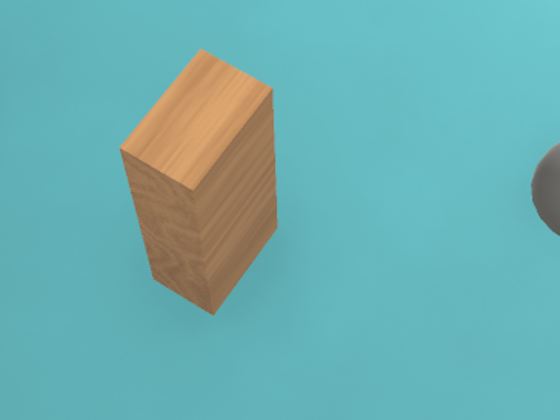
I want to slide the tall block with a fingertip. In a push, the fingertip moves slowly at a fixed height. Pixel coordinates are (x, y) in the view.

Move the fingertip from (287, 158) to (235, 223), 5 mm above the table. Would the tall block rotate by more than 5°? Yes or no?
No
